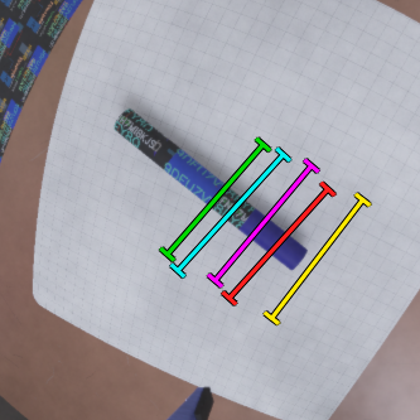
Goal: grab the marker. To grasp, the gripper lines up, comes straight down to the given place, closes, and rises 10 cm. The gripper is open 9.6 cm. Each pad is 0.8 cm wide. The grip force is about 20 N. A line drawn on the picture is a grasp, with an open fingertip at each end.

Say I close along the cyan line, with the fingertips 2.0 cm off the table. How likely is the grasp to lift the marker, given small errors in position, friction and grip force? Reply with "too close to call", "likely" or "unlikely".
unlikely
